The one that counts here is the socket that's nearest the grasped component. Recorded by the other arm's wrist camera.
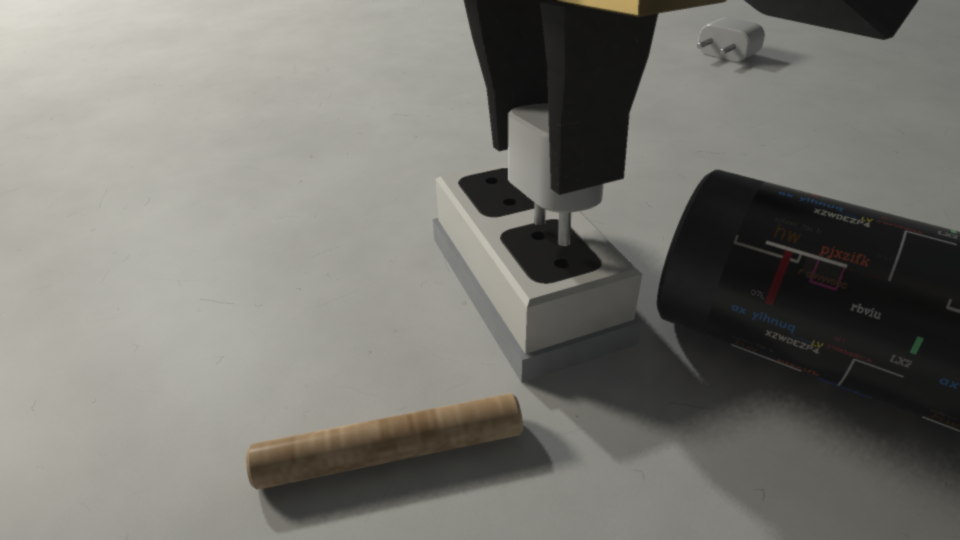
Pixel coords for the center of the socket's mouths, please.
(549, 249)

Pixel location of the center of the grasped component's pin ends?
(551, 234)

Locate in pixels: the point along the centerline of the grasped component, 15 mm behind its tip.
(552, 196)

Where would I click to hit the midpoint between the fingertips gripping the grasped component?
(553, 161)

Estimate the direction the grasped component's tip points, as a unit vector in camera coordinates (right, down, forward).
[0.02, 0.87, 0.50]

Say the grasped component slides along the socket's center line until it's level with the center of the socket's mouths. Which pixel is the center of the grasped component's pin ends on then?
(550, 243)

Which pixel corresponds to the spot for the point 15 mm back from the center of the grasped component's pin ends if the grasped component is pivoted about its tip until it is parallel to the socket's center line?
(553, 199)

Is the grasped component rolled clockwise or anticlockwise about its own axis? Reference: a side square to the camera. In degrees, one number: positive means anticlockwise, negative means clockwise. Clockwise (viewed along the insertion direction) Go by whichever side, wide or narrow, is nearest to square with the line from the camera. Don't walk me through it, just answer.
+29

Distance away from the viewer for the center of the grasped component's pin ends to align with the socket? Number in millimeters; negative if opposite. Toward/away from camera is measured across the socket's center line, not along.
-4

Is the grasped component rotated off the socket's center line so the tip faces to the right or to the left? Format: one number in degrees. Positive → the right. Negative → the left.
+1

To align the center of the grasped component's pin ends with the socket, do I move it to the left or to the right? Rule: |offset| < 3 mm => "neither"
neither

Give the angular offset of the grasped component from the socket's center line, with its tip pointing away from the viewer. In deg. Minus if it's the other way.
-9

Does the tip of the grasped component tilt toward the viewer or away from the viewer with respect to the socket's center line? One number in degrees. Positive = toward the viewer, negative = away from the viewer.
+9
